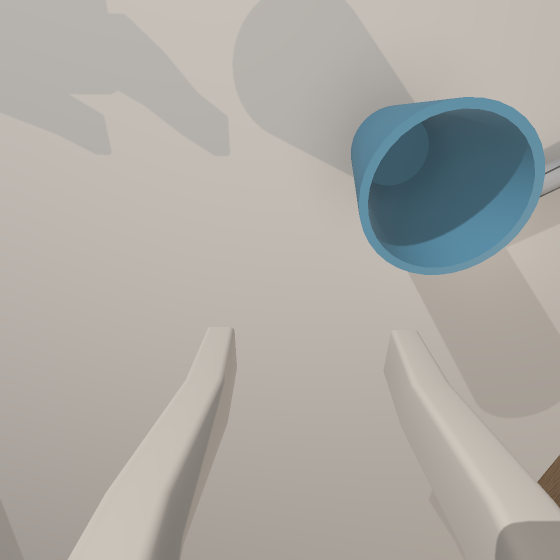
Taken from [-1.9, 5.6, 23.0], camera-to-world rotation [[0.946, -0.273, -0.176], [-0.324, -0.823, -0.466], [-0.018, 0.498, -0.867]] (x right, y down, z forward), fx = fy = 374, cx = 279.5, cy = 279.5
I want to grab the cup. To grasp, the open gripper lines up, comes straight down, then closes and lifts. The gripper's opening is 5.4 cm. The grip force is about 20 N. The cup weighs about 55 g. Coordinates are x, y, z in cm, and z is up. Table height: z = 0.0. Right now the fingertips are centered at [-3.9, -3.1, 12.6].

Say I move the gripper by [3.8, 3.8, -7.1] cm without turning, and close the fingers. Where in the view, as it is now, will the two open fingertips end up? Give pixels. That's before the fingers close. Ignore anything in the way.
[300, 165] and [418, 166]

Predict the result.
It's held firmly, and lifts cleanly.
